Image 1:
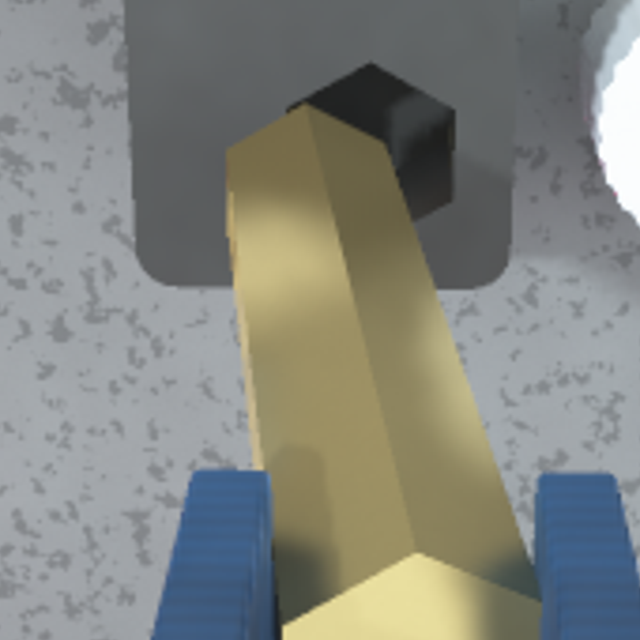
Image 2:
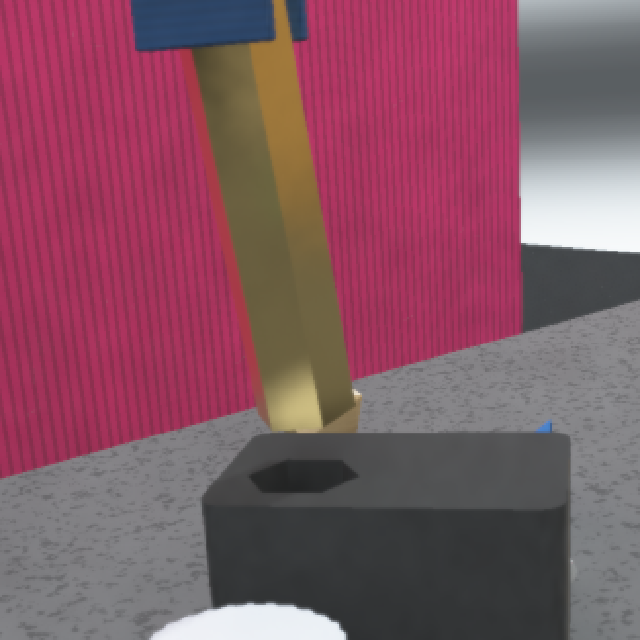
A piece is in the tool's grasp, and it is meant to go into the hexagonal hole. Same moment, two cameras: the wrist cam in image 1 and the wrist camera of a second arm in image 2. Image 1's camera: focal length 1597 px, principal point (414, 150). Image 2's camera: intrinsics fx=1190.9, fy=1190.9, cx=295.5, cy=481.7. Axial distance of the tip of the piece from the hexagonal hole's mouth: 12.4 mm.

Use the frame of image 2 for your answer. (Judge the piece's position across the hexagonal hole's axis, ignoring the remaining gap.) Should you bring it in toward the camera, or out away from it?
In toward the camera
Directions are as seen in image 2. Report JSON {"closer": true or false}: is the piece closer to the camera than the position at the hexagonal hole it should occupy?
{"closer": false}
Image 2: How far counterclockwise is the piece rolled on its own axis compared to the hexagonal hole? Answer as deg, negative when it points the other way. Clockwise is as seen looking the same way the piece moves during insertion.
0.0
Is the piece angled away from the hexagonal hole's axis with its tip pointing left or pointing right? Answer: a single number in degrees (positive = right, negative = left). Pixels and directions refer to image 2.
6.3
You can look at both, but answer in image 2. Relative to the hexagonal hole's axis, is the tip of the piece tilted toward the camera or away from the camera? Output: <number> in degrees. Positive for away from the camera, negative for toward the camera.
7.3
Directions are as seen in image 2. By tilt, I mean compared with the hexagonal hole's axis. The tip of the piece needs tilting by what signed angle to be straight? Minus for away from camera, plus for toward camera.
+7.3°
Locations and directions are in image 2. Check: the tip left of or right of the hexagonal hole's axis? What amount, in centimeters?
right, 0.19 cm
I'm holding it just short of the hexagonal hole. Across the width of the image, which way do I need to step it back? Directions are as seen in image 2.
To the left.
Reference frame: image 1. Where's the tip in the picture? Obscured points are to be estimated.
(306, 188)
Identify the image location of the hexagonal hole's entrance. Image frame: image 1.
(370, 155)
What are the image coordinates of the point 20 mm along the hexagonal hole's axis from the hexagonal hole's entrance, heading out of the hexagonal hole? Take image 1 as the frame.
(366, 211)
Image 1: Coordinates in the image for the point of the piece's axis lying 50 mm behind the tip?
(355, 411)
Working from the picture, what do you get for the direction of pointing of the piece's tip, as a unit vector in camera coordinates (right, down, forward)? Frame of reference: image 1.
[-0.15, -0.39, 0.91]
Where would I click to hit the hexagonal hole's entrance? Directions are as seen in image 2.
(303, 475)
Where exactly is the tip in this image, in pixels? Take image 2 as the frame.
(306, 410)
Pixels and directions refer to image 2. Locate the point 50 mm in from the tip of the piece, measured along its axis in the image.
(261, 182)
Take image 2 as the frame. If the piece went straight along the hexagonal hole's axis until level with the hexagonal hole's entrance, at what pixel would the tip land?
(310, 464)
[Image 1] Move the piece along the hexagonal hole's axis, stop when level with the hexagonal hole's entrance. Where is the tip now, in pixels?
(311, 154)
